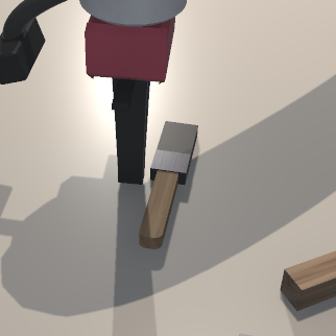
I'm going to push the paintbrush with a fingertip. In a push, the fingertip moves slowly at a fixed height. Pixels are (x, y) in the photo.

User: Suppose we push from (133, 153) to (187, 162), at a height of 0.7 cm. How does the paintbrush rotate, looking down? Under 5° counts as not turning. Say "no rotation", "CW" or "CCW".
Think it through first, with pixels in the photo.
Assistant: In the photo, it goes mostly right.
The center of mass is at (168, 175).
The push's line passes above the center of mass.
Pushing right, above the center of mass, turns it clockwise.
Answer: CW
